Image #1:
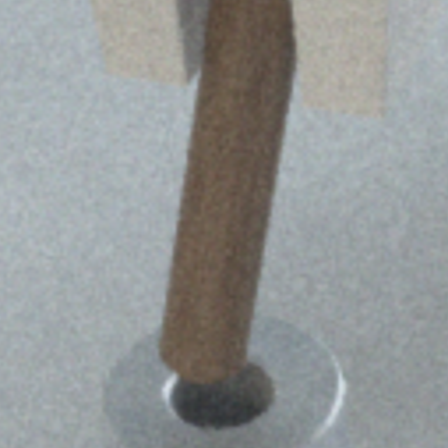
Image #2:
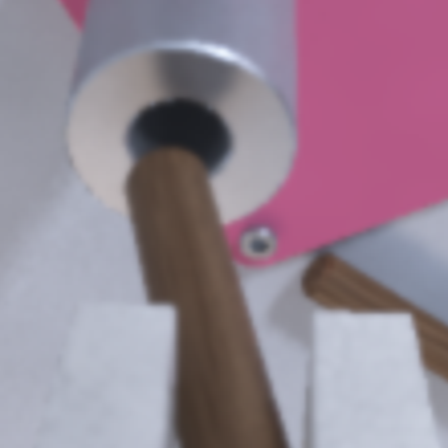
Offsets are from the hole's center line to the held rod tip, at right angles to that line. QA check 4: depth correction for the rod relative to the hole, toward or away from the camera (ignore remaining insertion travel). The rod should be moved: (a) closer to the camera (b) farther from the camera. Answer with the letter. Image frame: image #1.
b
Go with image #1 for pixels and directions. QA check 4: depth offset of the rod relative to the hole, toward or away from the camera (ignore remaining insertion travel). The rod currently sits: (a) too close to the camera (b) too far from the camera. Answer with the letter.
a
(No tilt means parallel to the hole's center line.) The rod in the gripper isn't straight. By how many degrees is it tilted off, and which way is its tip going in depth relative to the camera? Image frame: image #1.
2°, tip toward the camera
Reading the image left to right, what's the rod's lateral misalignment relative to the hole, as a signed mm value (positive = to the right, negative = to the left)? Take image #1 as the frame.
-1.4 mm
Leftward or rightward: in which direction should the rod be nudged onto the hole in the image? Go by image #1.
Rightward
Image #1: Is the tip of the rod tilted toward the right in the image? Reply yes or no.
no
